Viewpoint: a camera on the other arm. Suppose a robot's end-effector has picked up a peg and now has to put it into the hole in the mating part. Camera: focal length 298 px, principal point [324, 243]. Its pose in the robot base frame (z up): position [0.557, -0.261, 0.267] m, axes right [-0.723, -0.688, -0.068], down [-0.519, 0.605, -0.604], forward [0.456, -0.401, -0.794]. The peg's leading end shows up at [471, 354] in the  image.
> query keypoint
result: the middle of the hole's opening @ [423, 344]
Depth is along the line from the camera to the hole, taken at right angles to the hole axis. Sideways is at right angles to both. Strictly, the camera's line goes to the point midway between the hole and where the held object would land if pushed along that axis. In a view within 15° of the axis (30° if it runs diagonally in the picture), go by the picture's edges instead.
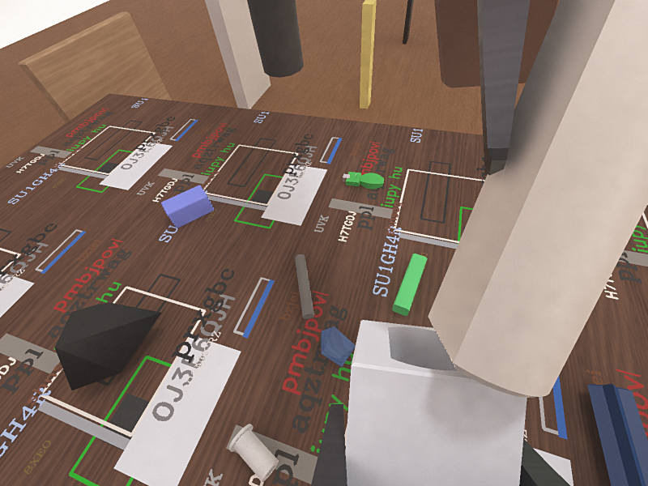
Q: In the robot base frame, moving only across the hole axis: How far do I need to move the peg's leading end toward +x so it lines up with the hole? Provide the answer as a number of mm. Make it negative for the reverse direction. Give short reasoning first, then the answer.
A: Move to the right ≈ -7.2 mm, along [-0.88, -0.43, 0.21]
Move further from the camera ≈ 7.7 mm, along [0.13, -0.65, -0.75]
x: -7.2 × -0.88 + 7.7 × 0.13 = 7.3 mm
Answer: 7.3

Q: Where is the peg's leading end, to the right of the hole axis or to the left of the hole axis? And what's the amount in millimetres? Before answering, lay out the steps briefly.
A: Tip at [471, 354], hole at [423, 344]
Gap along the axis ≈ 2.6 mm
Pushed straight in, it lands at [470, 372]
Its miss has a component of 49.1 px to the right
Scale that way ≈ 6.82 px/mm
Offset = 49.1 / 6.82 = 7.2 mm
Answer: Right, 7.2 mm

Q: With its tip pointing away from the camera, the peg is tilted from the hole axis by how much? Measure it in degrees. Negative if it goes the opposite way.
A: 1

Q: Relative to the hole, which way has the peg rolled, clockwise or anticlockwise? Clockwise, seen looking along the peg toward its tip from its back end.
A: Anticlockwise

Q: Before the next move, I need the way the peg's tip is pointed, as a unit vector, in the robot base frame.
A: [-0.18, 0.72, -0.67]

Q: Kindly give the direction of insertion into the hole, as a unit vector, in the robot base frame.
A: [-0.46, 0.63, -0.63]

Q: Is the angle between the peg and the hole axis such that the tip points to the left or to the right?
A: Left

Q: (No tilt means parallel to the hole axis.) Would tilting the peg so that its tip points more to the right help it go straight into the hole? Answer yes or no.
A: yes

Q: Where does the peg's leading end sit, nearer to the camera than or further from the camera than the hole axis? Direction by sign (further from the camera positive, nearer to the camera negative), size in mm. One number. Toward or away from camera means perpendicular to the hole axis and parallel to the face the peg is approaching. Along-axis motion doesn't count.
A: -7.7

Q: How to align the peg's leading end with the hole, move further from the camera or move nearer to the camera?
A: Further
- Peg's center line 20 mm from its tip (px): [531, 223]
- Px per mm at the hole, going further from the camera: 1.9
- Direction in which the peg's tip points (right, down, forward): [-0.32, 0.93, 0.17]
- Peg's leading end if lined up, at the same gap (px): [424, 330]
